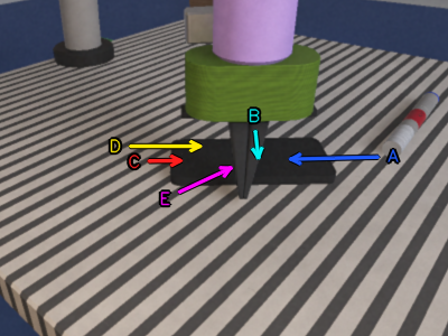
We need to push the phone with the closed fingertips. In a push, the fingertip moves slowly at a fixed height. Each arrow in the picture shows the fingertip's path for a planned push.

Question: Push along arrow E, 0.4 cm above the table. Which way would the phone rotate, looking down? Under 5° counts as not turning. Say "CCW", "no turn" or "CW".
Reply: CW
